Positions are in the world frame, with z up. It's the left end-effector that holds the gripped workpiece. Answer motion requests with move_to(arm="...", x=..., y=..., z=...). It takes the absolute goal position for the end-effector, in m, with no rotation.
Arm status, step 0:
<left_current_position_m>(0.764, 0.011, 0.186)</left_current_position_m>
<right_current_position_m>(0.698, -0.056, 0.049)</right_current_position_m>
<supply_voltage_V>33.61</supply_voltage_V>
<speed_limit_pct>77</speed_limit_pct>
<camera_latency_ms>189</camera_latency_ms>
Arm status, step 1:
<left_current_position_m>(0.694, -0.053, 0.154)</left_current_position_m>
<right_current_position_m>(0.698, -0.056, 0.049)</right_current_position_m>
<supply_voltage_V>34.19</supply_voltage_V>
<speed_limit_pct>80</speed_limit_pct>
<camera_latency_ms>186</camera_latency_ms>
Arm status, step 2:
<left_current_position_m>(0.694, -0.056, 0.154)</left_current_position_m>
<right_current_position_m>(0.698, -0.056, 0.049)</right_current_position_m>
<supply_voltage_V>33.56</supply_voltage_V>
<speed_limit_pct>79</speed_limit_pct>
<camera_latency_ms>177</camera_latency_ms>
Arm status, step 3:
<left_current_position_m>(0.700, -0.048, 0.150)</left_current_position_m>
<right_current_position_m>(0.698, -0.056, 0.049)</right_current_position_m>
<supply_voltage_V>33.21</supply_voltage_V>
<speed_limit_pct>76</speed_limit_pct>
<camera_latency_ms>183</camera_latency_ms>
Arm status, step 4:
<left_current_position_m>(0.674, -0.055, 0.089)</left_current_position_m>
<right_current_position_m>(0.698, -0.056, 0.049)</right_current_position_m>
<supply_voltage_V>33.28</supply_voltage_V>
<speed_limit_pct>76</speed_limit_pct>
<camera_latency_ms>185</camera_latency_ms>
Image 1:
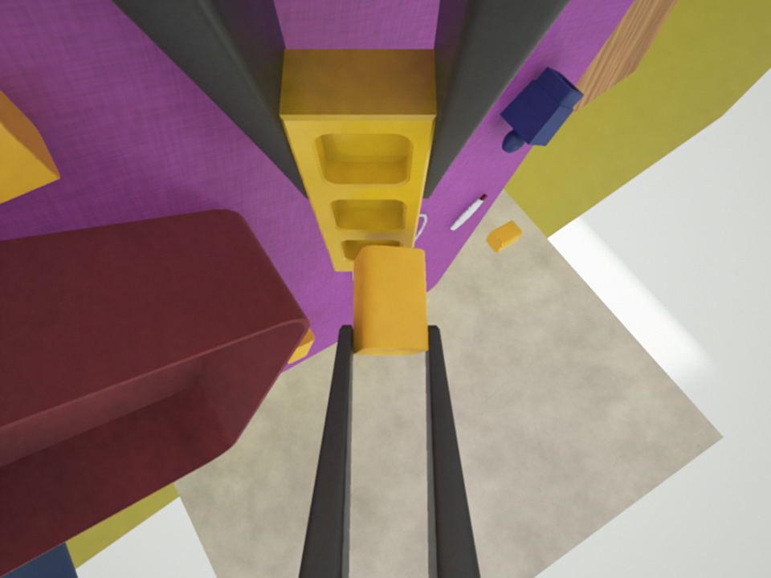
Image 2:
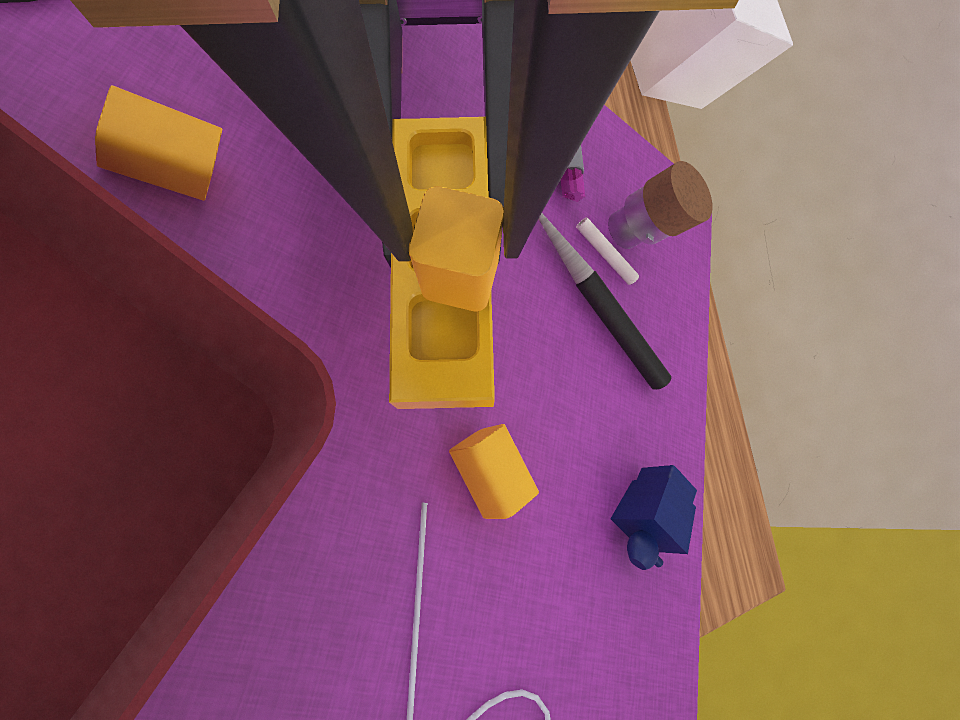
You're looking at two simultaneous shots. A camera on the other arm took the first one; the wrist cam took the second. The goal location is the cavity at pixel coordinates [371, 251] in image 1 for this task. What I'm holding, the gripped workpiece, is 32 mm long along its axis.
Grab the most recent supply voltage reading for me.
33.28 V
